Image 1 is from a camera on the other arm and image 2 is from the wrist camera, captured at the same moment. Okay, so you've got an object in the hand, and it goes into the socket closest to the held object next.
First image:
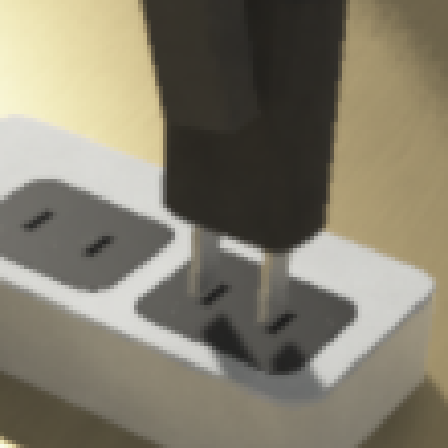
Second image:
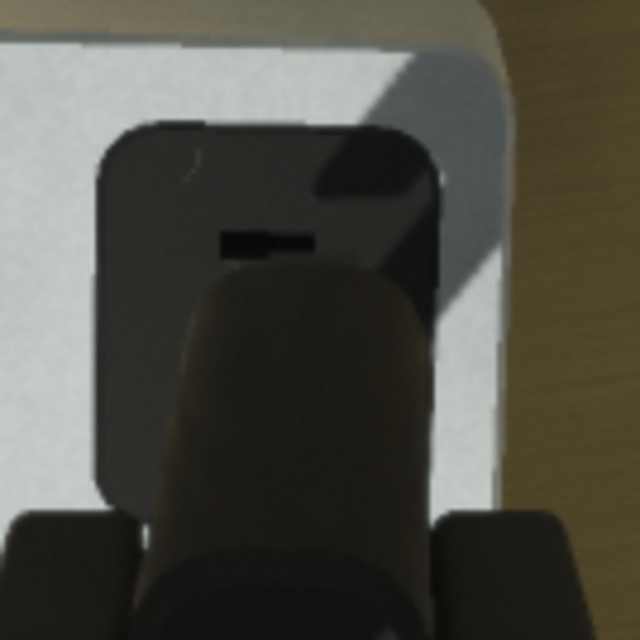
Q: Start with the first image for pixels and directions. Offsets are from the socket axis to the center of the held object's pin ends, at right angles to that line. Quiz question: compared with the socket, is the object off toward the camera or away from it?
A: Toward it
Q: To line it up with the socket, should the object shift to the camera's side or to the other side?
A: the other side
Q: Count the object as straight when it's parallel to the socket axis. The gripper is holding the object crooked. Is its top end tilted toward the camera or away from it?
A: away
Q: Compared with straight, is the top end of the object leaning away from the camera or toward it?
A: Away
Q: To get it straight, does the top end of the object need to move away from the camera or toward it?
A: Toward
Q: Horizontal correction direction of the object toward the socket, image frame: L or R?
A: R
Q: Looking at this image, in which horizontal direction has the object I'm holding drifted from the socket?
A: To the left.
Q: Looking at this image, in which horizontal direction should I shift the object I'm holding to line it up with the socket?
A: To the right.
